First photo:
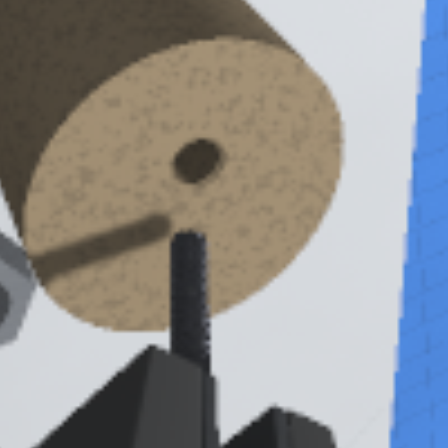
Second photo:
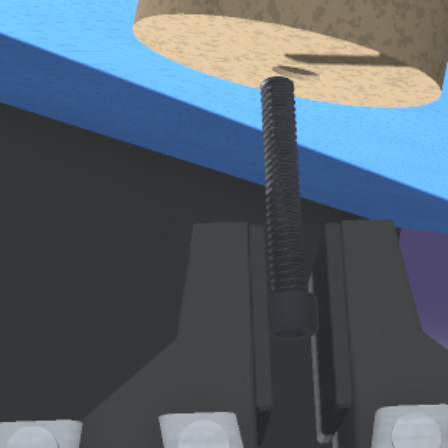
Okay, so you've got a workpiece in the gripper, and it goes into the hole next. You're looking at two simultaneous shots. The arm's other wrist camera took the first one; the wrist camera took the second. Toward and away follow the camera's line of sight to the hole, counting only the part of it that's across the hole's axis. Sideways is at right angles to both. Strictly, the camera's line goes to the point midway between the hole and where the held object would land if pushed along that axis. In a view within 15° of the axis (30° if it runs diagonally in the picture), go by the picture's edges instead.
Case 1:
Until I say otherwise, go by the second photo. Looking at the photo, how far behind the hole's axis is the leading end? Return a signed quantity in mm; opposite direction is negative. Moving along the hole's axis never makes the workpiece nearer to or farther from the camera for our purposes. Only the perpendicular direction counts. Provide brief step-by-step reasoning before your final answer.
The second photo: leading end at (277, 84), hole at (298, 73)
The first photo: leading end at (189, 241), hole at (197, 164)
Let g be the gap along the axis, d the offset away from the second photo's camera, and s the offset to the right in the second photo
s ≈ -2.2 mm
In the second photo it looks 1.6 mm out along the axis: 0.98 g + 0.2 d = 1.6
In the first photo it looks -5.2 mm across the axis (right is positive): 0.89 d - 0.46 s = -5.2
Solving: g = 3.1 mm, d = -7.0 mm
Answer: -7.0

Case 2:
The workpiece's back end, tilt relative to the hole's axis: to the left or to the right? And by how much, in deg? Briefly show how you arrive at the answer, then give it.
Leading end at (277, 84)
20 mm back along its center line: (285, 247)
If it were straight, that would be at (242, 255)
The difference has a component of 40.3 px to the right
At about 8.92 px/mm, that's 40.3 / 8.92 = 4.5 mm
Its back end leans asin(4.5 / 20) = 13° that way, so its leading end points to the left
Answer: right, 13°

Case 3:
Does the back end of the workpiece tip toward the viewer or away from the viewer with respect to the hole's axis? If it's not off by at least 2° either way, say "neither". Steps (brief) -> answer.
If it were straight, the workpiece would be seen about 79° from end-on
It's seen about 61° from end-on
Its back end leans 79 - 61 = 18° toward the viewer, so its leading end points away from the viewer
Answer: toward

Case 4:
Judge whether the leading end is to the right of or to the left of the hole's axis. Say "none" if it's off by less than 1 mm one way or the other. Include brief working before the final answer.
Leading end at (277, 84), hole at (298, 73)
Gap along the axis ≈ 3.1 mm
Pushed straight in, it lands at (282, 57)
Its miss has a component of 18.5 px to the left
Scale that way ≈ 8.49 px/mm
Offset = 18.5 / 8.49 = 2.2 mm
Answer: left
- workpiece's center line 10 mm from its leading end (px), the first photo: (189, 321)
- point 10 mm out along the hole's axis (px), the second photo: (281, 154)
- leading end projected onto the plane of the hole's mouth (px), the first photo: (178, 223)

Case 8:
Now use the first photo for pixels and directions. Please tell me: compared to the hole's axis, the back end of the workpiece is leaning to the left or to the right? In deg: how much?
left, 23°

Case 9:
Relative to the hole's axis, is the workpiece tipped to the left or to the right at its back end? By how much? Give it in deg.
left, 23°
